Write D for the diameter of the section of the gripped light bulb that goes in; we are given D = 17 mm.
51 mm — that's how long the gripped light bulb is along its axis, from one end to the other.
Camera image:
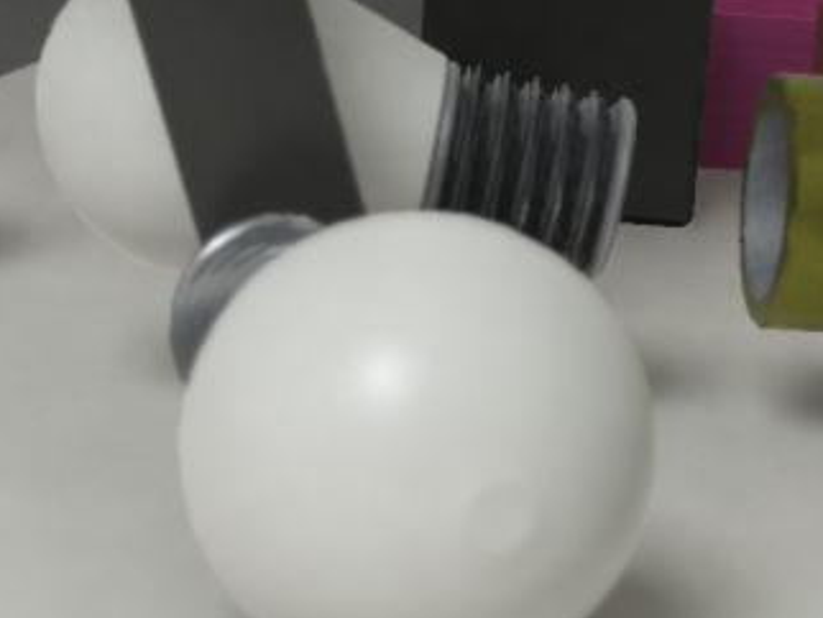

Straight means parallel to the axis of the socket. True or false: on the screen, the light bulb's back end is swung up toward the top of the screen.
True

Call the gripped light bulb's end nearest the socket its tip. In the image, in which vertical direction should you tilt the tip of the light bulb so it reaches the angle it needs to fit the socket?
Up
